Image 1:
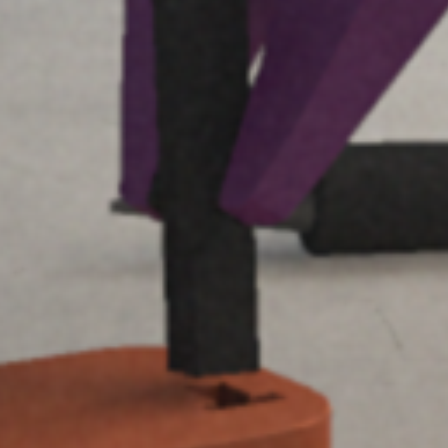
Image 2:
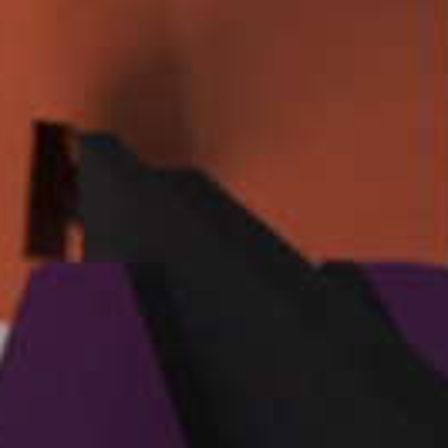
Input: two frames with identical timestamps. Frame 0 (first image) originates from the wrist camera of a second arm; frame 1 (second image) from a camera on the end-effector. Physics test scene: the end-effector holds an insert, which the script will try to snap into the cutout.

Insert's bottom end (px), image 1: (204, 372)
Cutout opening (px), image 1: (225, 394)
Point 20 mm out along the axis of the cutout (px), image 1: (224, 222)
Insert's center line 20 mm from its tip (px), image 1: (198, 197)
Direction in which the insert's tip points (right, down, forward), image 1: [0.01, 0.98, 0.17]
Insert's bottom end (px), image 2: (140, 197)
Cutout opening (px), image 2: (94, 197)
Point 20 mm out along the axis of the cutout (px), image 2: (123, 269)
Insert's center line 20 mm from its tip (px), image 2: (245, 310)
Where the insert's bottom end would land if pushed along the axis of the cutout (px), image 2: (137, 192)
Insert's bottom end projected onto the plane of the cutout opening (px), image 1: (204, 388)
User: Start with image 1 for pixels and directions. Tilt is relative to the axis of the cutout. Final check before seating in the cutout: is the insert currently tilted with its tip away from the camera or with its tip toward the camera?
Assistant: It is tilted with its tip 10° toward the camera.
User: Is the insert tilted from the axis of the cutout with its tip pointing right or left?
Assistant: Right
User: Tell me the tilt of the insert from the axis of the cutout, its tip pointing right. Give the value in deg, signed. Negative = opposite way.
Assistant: 2
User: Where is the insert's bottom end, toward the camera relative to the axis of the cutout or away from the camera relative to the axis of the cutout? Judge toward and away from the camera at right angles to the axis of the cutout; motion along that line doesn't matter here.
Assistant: Away
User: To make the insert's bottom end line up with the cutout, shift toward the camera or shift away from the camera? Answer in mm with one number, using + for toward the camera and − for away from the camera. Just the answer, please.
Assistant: 2.2
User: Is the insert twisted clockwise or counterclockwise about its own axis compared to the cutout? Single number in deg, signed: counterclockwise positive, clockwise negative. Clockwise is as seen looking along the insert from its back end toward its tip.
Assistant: 7
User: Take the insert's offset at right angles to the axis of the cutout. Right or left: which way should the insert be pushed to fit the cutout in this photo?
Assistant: It should be pushed to the right.
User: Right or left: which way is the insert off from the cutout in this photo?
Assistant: It's off to the left.
